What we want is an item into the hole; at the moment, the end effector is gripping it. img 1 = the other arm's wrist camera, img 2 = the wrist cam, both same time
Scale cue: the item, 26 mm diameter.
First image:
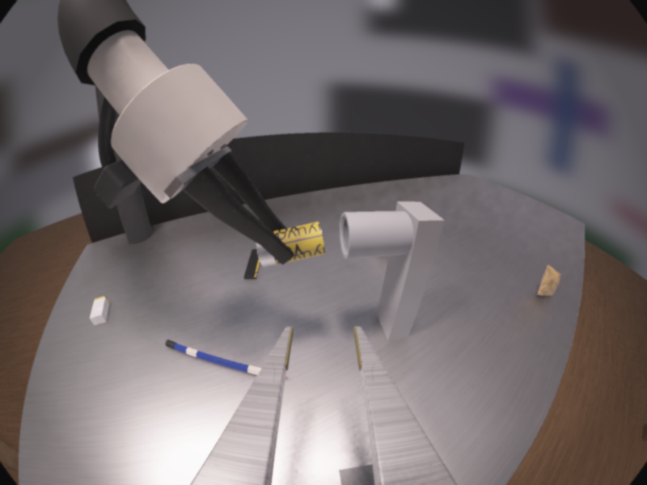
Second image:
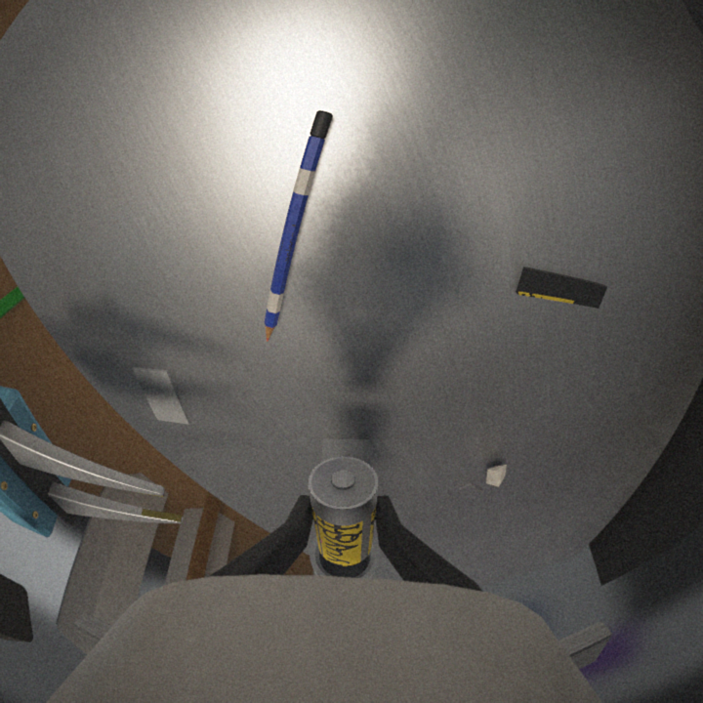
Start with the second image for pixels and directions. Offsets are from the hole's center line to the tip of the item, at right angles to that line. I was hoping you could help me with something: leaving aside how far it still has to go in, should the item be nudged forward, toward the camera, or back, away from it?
forward
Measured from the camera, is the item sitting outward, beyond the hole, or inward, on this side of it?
Outward
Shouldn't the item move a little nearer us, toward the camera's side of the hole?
Yes
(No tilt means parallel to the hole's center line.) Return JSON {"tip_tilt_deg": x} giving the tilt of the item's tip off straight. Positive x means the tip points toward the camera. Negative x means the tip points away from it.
{"tip_tilt_deg": 10}
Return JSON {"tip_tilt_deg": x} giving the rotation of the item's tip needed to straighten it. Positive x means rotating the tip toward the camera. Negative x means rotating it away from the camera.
{"tip_tilt_deg": -10}
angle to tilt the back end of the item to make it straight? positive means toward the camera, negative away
+10°
